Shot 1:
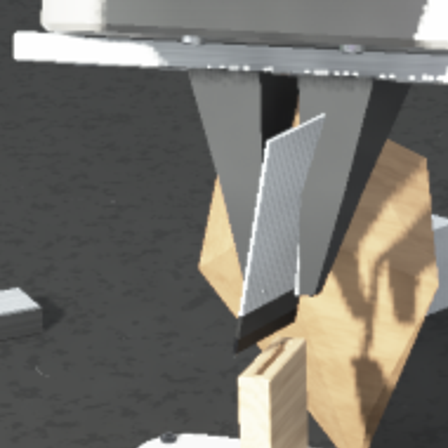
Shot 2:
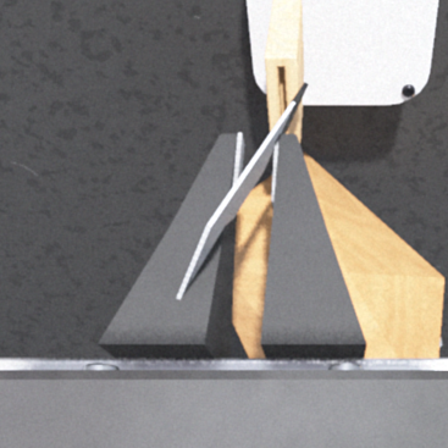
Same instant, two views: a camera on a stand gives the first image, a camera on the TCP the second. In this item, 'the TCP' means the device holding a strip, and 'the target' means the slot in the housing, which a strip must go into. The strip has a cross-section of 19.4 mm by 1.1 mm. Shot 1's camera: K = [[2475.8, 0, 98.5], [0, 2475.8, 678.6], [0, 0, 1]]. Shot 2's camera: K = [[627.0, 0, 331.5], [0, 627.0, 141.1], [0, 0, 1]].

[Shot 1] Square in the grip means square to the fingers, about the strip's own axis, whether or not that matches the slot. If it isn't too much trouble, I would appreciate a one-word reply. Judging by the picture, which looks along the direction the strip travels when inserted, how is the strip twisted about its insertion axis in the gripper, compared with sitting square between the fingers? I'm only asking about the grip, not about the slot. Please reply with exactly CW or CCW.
CW
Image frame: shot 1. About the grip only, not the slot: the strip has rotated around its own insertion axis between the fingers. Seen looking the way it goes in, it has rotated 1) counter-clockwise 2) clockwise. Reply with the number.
2
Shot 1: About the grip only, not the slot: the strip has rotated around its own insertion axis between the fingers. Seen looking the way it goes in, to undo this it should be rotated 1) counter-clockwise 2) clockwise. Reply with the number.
1
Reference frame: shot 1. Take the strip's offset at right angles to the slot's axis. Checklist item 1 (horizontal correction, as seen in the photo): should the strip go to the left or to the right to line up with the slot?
Right
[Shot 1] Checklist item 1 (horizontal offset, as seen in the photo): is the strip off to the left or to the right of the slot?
Left
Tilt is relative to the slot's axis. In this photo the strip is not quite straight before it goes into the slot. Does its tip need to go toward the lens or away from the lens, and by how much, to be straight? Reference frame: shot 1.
Toward the lens, 15°
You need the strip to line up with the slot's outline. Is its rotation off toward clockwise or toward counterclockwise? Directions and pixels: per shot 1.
It's off toward clockwise.
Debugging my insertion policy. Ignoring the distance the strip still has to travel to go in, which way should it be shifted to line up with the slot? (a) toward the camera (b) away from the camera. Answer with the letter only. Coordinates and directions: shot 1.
a
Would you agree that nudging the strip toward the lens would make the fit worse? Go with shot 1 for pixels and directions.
No
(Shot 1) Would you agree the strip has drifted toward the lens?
No
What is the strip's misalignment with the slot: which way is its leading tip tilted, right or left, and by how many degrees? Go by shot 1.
Left, 9 degrees
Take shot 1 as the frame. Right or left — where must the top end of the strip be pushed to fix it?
It must be pushed to the left.
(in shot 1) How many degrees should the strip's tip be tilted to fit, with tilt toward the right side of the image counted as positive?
9°
